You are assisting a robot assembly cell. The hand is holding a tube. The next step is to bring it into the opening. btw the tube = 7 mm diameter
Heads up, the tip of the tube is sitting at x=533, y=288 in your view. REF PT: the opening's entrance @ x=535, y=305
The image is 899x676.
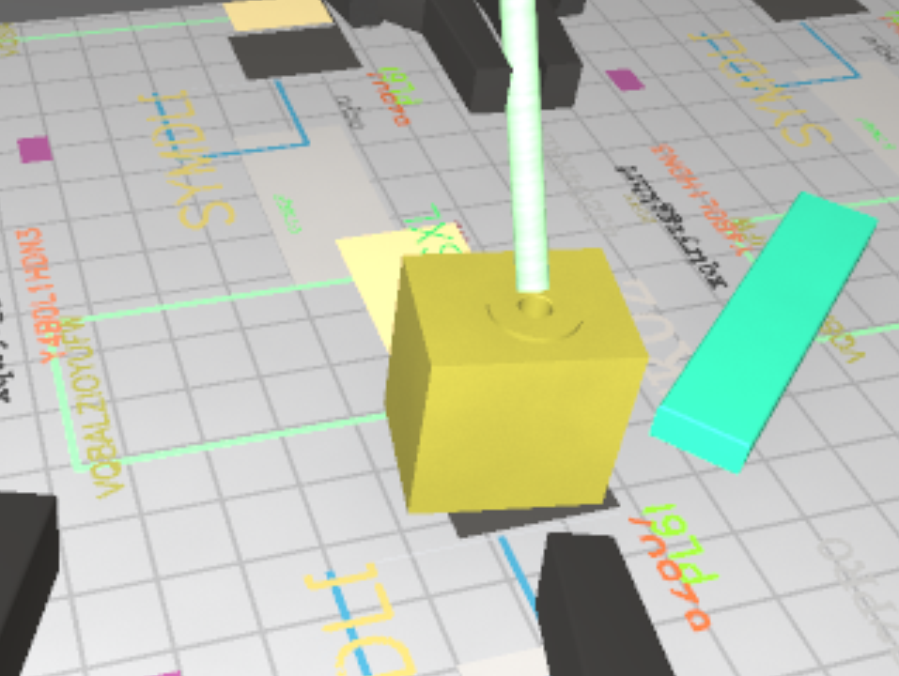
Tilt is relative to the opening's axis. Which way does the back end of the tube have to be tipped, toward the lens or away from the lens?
Toward the lens
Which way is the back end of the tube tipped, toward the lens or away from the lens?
Away from the lens
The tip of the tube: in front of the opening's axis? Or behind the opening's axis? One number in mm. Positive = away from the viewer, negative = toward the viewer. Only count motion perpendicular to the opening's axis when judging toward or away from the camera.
-1.3
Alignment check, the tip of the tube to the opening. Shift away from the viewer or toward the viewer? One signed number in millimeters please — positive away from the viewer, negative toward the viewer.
+1.3
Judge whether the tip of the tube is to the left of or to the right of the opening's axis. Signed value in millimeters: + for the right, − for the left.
-1.3
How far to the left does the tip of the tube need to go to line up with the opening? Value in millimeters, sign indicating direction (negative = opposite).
-1.3
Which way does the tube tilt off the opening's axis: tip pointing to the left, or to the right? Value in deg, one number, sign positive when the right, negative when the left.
+15
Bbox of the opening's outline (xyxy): [518, 294, 552, 317]
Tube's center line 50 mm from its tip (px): x=520, y=43
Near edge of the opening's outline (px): x=533, y=316
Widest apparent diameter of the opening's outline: 34 px
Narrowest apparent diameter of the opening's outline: 22 px
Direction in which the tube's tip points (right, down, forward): [0.10, 0.96, 0.27]
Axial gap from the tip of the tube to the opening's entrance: 5.5 mm
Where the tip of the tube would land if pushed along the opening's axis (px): x=528, y=308
